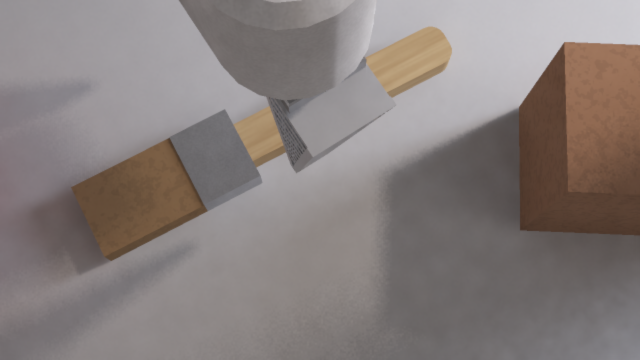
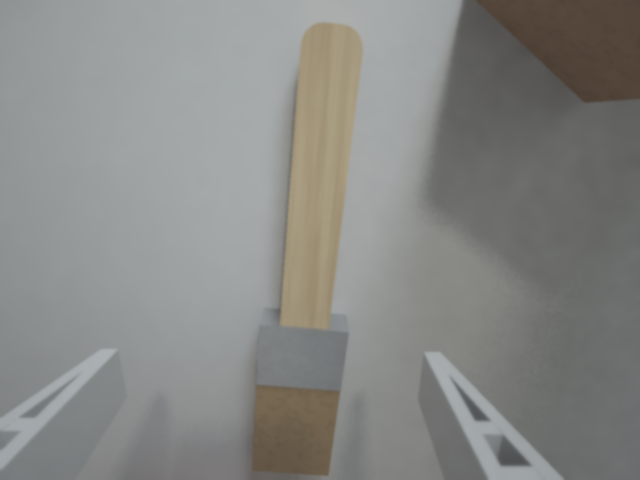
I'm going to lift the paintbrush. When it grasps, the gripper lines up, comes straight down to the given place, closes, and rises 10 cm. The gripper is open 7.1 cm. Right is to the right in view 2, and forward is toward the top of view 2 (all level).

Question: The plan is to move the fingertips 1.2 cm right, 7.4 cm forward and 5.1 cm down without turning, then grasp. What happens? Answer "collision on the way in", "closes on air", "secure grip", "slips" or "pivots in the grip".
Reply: secure grip

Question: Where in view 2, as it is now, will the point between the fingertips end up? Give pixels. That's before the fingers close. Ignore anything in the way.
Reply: (321, 64)

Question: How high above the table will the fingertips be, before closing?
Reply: 0.4 cm

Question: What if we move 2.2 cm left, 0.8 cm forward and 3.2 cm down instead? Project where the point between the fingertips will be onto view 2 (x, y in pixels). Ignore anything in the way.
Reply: (213, 287)

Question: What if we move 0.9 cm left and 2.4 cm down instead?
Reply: (250, 322)

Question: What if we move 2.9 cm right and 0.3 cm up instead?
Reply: (395, 383)

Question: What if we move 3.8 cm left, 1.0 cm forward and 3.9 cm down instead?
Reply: (170, 273)

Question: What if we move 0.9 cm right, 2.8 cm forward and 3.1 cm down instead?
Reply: (310, 227)

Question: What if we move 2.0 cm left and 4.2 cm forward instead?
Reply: (163, 201)
